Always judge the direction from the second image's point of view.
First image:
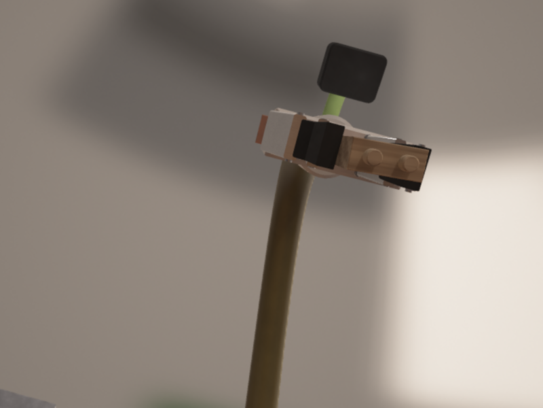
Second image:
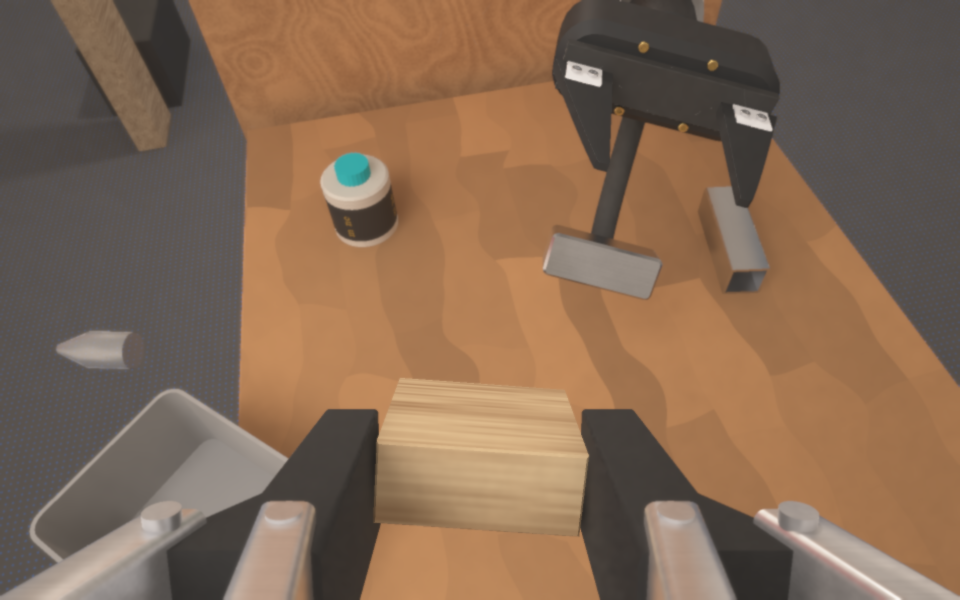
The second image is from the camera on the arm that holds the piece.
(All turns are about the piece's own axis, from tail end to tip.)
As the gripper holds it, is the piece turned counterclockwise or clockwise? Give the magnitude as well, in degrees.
clockwise, 4°
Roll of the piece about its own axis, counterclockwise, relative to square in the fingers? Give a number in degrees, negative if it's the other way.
-4
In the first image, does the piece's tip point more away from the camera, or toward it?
toward
